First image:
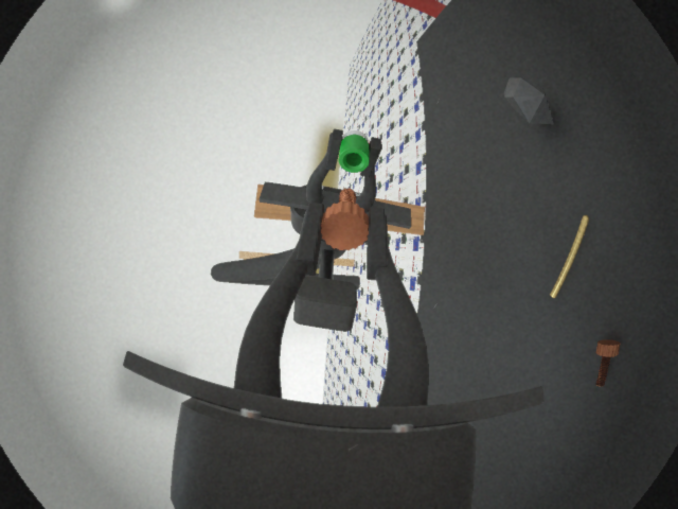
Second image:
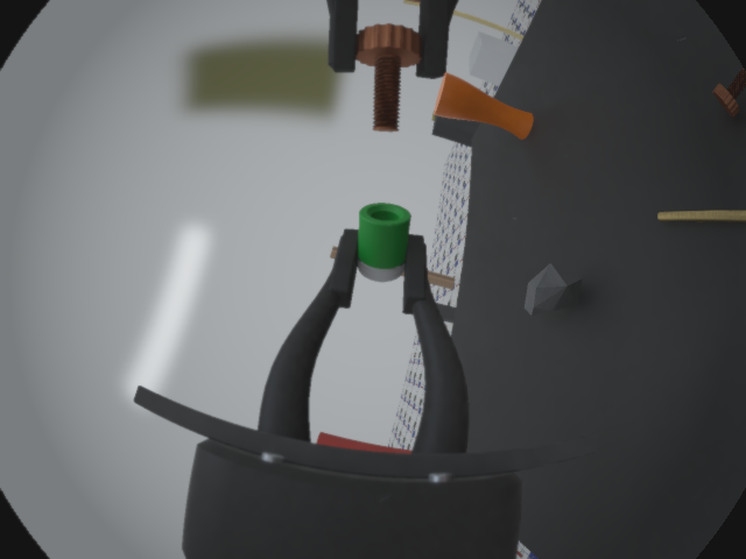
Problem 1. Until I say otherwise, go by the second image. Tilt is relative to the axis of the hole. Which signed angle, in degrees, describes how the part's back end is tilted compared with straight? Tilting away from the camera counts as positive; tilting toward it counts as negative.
+13°

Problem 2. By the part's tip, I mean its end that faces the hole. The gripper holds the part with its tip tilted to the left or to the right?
The tip is tilted to the right.

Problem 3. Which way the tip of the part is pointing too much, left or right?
It points too much to the right.

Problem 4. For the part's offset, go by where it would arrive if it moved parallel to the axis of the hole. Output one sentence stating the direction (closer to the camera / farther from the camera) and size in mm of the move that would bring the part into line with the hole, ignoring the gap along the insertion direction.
Move it 1.9 mm farther from the camera.

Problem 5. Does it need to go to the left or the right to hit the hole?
right

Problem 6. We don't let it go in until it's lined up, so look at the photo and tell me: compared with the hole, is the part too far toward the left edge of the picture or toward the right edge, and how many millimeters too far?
Toward the left edge, 1.6 mm

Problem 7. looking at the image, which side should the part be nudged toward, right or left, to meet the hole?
right
